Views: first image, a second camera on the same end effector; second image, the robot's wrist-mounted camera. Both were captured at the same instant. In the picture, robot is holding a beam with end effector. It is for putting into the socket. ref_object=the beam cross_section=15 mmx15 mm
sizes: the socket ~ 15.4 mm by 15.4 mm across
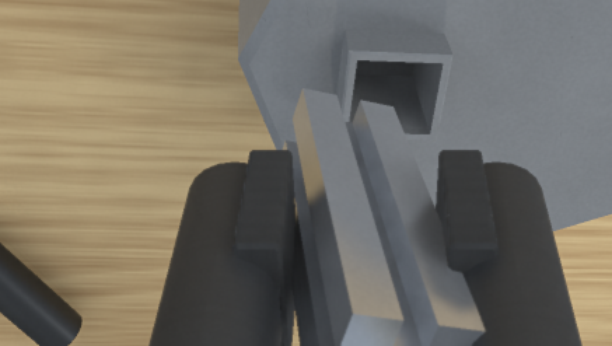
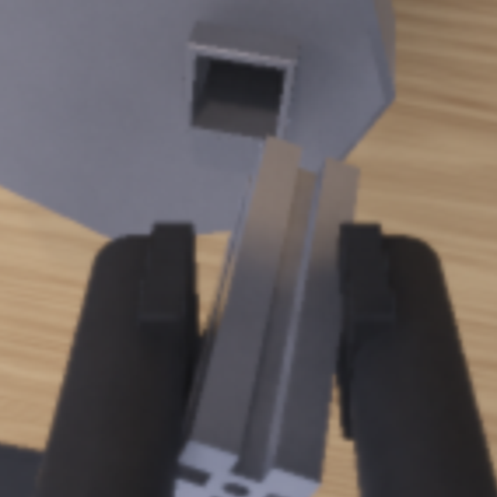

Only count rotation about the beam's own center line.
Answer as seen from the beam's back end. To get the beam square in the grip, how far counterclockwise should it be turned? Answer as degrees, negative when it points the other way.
18

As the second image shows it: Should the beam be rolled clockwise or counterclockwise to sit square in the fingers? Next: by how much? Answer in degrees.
18° counterclockwise

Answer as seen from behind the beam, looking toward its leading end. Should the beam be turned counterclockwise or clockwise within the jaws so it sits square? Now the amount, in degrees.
18° counterclockwise
